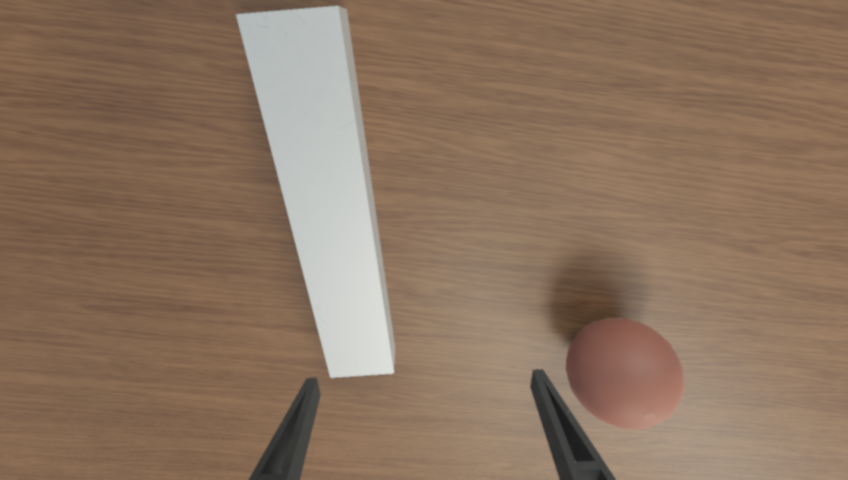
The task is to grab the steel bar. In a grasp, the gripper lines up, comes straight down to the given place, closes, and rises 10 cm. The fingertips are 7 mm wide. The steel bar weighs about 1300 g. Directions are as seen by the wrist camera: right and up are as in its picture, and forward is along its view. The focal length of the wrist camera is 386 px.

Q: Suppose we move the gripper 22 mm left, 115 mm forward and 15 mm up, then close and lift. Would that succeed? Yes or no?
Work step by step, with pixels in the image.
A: Open fingertips: [335, 286] and [440, 283]
Their height above the table: 8 mm
Way in: a finger hits the steel bar at [324, 295].
Answer: No
